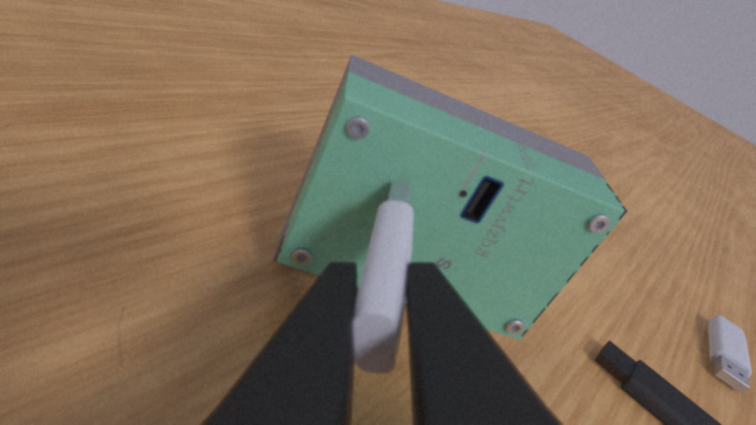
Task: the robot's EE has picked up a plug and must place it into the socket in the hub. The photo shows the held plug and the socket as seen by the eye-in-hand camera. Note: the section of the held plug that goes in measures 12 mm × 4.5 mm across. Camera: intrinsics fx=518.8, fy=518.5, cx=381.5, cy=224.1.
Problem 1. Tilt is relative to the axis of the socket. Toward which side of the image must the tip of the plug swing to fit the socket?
Left
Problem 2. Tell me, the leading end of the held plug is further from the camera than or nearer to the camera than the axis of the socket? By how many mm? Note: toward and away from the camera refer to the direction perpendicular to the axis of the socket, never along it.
Nearer, 4.8 mm
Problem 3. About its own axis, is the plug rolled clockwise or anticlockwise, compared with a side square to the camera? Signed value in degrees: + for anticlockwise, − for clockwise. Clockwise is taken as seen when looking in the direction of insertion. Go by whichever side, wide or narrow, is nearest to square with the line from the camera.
+7
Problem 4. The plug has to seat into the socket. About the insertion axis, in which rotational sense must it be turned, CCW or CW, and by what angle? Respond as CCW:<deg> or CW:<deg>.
CW:23
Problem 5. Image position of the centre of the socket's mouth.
(481, 200)
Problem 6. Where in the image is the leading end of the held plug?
(400, 201)
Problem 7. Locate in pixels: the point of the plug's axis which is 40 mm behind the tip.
(380, 315)
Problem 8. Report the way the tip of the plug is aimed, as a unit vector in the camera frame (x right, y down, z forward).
[0.12, -0.56, 0.82]
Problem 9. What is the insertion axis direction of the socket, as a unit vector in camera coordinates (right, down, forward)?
[0.00, -0.57, 0.82]
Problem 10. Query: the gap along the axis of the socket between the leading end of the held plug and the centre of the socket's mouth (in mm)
1.6 mm
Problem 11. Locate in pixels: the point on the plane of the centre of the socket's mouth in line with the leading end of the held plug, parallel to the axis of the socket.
(400, 198)
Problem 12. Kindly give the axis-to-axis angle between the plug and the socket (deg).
7 degrees
